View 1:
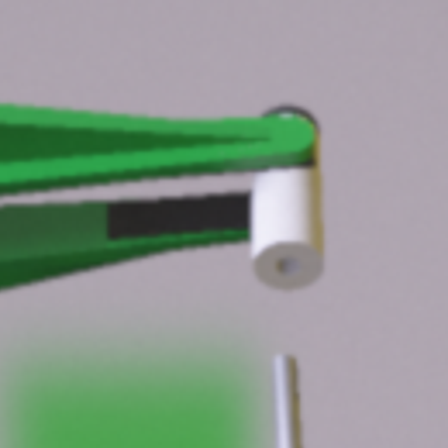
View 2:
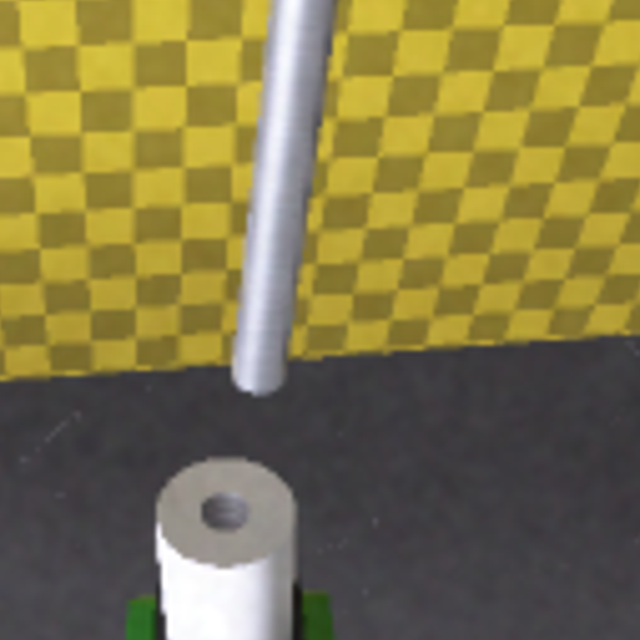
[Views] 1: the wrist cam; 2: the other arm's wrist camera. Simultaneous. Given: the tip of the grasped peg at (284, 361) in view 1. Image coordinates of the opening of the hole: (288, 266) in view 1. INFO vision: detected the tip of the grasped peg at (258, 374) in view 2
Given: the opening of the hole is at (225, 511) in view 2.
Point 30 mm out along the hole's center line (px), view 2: (216, 265)

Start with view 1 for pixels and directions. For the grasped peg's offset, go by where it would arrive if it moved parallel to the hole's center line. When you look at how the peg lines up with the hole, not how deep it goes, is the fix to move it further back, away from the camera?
No

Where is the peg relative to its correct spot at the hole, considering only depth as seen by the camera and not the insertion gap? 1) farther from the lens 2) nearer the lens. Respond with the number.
1

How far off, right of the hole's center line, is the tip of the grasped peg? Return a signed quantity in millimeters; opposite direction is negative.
-1.0
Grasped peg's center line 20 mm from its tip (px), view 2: (283, 169)
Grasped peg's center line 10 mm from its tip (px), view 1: (287, 412)

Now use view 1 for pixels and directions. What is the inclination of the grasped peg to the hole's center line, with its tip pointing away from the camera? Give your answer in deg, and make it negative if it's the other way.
-5.6

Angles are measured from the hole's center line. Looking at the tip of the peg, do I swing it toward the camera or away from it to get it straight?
Away
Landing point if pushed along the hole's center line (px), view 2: (259, 518)
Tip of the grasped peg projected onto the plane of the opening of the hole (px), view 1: (283, 278)

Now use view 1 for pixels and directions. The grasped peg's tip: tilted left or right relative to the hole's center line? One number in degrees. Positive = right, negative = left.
-2.5
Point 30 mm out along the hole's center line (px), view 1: (290, 403)
